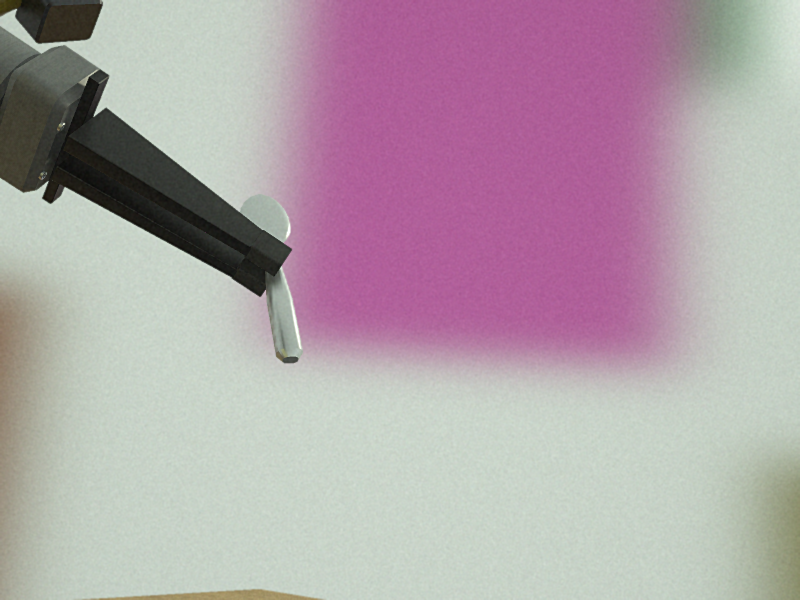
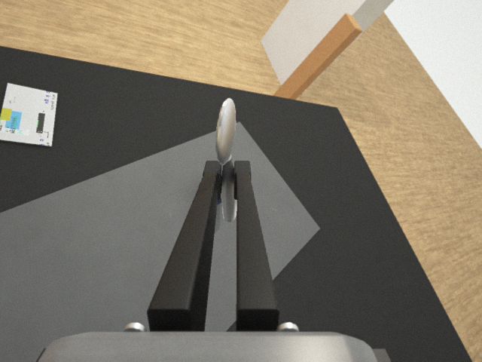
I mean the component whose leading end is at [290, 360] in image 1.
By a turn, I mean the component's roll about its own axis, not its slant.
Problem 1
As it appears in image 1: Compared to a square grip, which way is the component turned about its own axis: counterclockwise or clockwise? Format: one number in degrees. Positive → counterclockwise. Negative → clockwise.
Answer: +17
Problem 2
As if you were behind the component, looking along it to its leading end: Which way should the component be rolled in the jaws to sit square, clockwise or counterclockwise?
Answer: Counterclockwise
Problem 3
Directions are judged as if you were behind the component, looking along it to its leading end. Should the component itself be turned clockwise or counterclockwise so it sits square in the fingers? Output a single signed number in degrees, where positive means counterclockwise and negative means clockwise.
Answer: +17
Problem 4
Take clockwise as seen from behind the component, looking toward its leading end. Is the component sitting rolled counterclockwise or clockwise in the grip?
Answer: Clockwise
